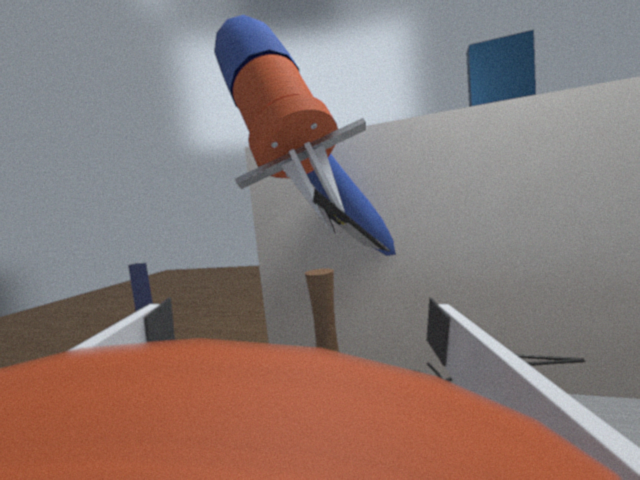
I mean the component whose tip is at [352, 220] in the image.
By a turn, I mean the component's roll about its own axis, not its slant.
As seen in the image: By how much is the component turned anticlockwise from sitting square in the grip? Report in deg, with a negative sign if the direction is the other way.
25

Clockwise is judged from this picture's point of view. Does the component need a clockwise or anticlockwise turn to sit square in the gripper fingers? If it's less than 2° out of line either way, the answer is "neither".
Clockwise

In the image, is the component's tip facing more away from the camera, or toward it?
Toward
